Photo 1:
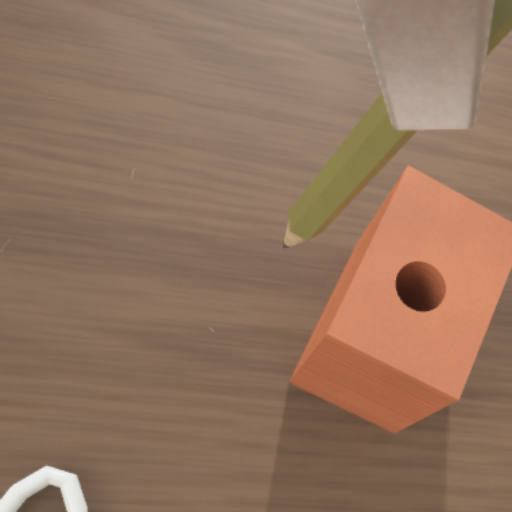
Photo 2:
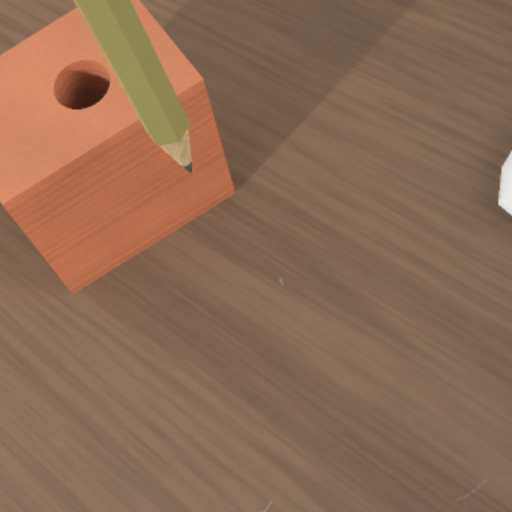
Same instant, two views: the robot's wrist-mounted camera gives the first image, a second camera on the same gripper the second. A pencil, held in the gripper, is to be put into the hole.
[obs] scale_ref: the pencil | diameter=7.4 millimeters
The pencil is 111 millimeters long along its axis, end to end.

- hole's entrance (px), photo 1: [420, 286]
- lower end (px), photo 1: [284, 246]
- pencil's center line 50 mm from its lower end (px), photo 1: [378, 136]
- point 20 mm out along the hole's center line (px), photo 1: [452, 254]
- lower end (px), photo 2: [190, 170]
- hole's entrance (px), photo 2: [81, 84]
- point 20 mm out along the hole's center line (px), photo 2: [51, 23]
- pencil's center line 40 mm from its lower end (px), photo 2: [115, 26]
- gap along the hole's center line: 1 mm
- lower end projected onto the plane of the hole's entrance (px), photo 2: [191, 174]
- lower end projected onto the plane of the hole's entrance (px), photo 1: [283, 249]
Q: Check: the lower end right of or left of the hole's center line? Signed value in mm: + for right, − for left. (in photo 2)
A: +12
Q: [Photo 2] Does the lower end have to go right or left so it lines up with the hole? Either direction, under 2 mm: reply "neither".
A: left
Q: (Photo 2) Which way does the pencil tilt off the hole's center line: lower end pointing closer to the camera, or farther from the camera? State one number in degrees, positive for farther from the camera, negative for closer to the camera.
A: -6
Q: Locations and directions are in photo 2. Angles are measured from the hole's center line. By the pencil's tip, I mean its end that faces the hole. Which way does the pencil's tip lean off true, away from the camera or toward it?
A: Toward
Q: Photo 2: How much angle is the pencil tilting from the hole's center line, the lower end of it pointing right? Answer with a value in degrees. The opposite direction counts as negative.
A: +4
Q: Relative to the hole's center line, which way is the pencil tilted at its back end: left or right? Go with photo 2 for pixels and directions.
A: left
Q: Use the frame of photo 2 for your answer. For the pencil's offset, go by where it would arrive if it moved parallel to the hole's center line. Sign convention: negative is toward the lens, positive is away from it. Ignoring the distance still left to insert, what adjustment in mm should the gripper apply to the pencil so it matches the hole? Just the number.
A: 27
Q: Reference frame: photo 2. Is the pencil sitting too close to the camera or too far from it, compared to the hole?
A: Too close
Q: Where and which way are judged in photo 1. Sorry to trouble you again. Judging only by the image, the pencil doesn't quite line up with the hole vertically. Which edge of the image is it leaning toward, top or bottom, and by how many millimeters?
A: Top, 5 mm
